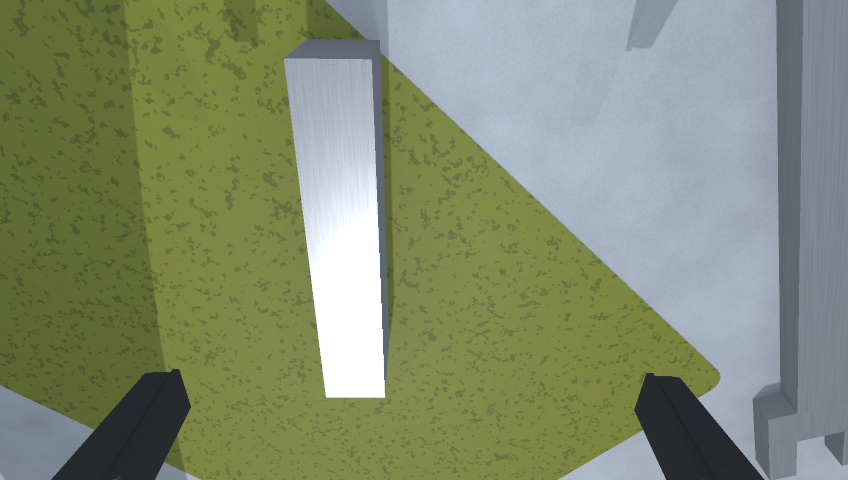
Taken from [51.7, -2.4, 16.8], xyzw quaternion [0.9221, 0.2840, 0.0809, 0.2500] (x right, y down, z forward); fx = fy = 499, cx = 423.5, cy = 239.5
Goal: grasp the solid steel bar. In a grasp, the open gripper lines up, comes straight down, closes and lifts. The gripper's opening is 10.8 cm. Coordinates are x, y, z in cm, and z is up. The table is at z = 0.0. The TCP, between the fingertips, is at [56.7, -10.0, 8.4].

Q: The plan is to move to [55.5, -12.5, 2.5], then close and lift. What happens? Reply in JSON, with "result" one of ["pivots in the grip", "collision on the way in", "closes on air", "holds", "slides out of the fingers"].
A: {"result": "holds"}
